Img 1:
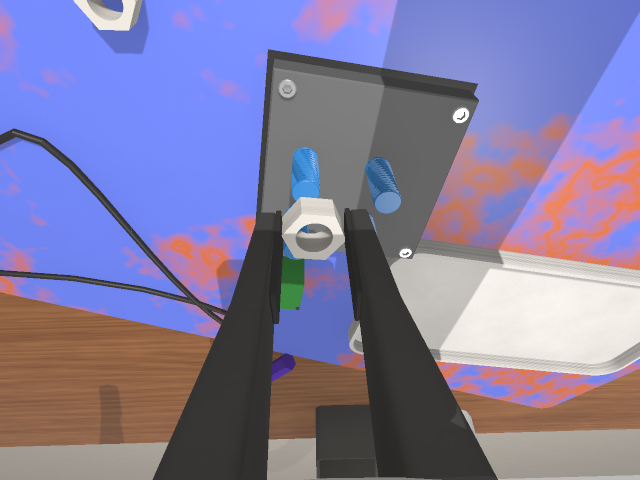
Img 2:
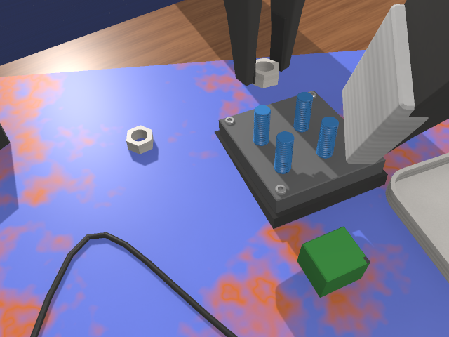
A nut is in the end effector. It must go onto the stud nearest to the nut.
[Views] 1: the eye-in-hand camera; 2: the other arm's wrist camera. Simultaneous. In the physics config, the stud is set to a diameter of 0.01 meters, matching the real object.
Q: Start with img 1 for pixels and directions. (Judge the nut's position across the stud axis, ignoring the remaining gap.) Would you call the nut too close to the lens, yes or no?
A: Yes

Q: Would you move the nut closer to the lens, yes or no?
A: No

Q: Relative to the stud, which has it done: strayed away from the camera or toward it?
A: toward

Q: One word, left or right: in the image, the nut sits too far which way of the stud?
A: right

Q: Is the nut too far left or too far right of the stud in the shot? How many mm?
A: Right, 1.9 mm
